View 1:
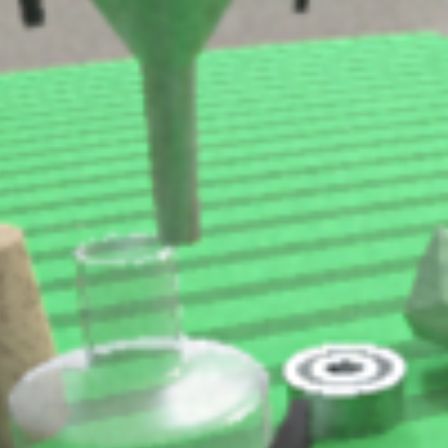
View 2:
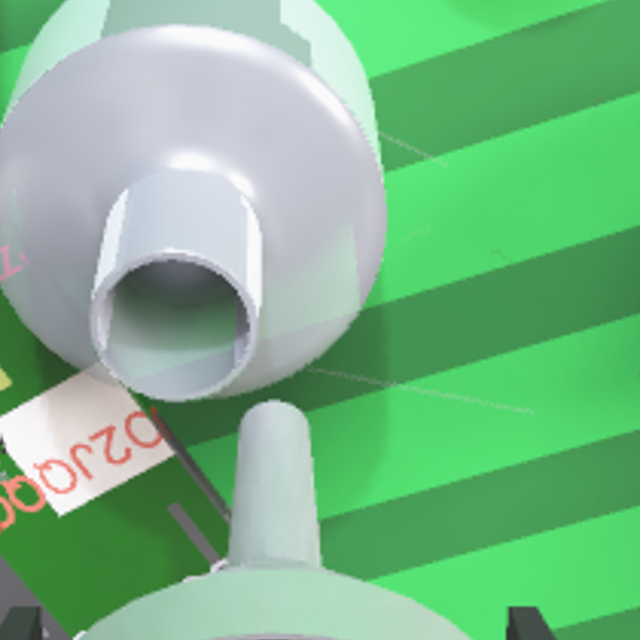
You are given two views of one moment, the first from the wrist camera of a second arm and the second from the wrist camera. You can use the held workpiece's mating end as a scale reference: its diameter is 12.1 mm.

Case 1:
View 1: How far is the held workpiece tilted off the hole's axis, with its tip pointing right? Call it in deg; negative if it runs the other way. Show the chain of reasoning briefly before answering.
Tip at [179, 241]
50 mm back along its center line: [165, 10]
If it were straight, that would be at [165, 10]
The difference has a component of 0.0 px left
At about 4.83 px/mm, that's 0.0 / 4.83 = 0.0 mm
Its tail end leans asin(0.0 / 50) = 0° that way
Answer: 0
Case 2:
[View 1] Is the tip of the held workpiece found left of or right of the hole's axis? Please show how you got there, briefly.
Tip at [179, 241], hole at [124, 248]
Gap along the axis ≈ 5.0 mm
Pushed straight in, it lands at [181, 263]
Its miss has a component of 55.1 px right
Scale that way ≈ 4.47 px/mm
Offset = 55.1 / 4.47 = 12.3 mm
Answer: Right
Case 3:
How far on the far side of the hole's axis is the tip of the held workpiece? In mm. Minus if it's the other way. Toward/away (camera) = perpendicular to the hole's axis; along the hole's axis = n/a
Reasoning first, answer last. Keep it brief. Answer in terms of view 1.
View 1: tip at [179, 241], hole at [124, 248]
View 2: tip at [274, 431], hole at [173, 328]
Let g be the gap along the axis, d the offset away from view 1's camera, and s the offset to the right in view 1
s ≈ 12.3 mm
In view 1 it looks 0.5 mm out along the axis: 0.96 g + 0.29 d - 0.01 s = 0.5
In view 2 it looks 12.6 mm out along the axis: 0.46 g - 0.86 d - 0.2 s = 12.6
Solving: g = 5.1 mm, d = -14.8 mm
Answer: -14.8
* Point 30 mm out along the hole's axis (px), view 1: [114, 119]
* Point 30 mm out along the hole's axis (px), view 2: [161, 441]
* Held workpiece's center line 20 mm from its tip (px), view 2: [274, 510]
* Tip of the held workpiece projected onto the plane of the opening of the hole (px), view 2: [274, 413]
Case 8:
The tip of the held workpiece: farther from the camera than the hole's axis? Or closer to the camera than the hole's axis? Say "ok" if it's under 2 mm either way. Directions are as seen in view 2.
Farther
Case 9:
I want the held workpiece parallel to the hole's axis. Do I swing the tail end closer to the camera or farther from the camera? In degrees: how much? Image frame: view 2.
0°
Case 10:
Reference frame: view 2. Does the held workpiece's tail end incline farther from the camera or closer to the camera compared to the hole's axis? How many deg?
0°
